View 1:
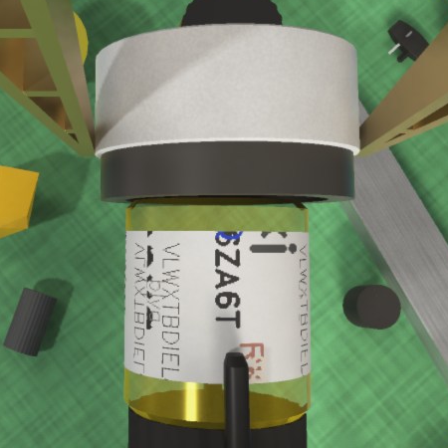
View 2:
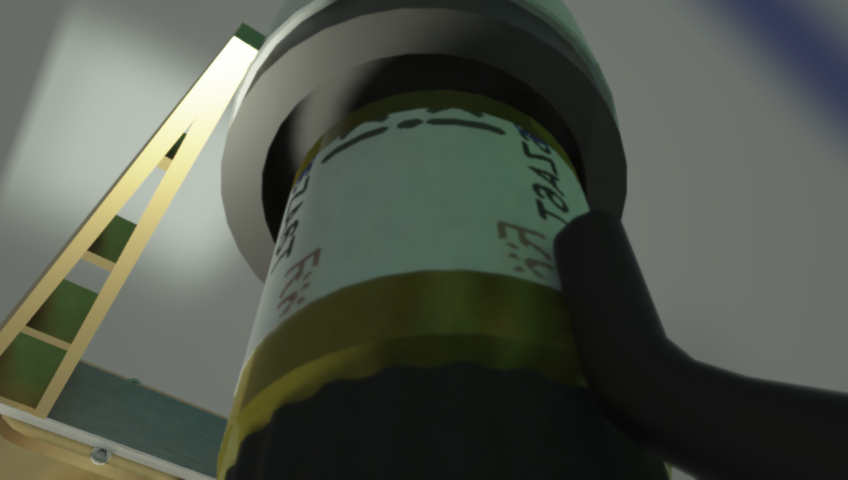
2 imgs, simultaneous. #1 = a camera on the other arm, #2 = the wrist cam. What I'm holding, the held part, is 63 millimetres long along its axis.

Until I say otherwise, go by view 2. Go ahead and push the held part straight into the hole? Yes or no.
Yes. It's lined up and straight, so slide it straight in.
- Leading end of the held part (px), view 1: (216, 201)
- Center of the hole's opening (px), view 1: (225, 200)
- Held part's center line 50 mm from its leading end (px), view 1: (216, 401)
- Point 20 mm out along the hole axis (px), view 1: (226, 279)
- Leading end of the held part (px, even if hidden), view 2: (435, 217)
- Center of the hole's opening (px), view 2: (424, 208)
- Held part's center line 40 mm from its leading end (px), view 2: (442, 420)
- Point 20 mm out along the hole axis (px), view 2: (424, 290)
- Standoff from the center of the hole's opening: 0.3 mm
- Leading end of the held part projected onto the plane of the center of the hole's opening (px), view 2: (435, 216)
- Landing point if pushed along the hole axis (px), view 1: (216, 200)

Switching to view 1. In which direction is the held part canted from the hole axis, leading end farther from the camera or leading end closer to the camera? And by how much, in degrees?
0 degrees

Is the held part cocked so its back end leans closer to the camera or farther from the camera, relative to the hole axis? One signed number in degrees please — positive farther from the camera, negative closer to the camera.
0
